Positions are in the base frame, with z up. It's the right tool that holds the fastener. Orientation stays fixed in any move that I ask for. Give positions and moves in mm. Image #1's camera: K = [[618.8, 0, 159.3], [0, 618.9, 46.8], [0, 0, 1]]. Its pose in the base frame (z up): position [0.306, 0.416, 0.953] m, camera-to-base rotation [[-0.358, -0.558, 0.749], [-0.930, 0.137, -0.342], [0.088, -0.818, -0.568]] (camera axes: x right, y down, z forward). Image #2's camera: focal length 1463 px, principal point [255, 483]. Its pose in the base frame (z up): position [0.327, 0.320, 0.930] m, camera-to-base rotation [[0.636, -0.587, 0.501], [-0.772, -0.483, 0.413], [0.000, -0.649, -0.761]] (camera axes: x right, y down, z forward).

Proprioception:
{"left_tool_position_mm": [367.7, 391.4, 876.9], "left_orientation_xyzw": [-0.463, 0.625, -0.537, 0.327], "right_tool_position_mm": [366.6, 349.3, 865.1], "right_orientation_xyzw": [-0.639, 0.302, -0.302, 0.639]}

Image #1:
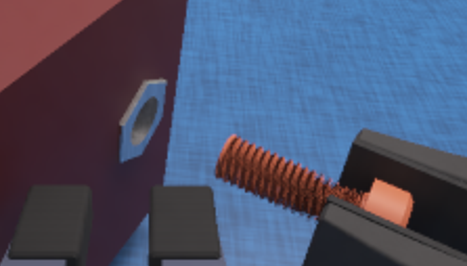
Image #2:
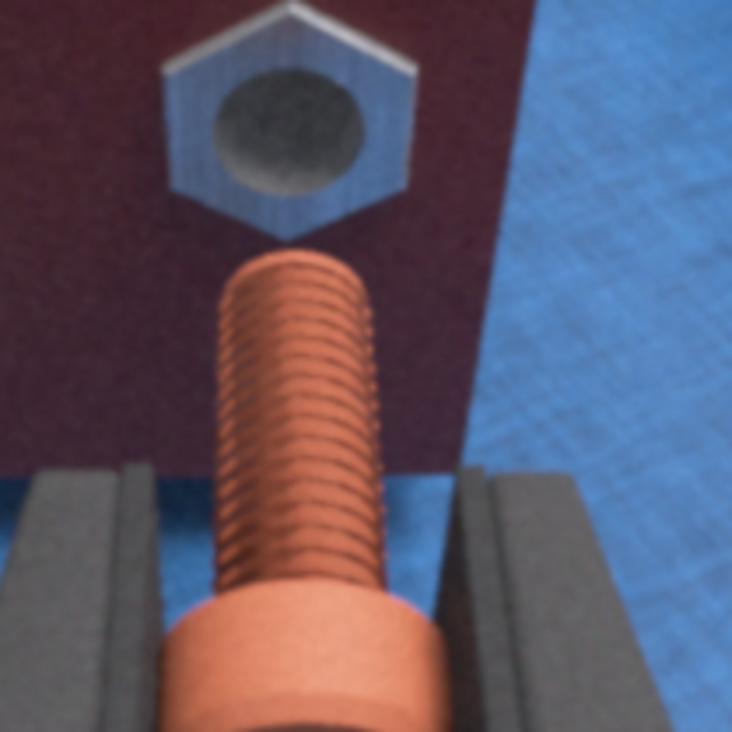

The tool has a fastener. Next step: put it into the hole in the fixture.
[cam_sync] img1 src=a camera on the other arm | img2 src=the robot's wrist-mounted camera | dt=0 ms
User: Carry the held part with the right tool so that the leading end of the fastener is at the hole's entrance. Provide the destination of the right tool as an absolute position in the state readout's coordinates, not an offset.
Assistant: [381.3, 361.4, 864.8]

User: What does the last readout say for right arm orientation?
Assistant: [-0.639, 0.302, -0.302, 0.639]
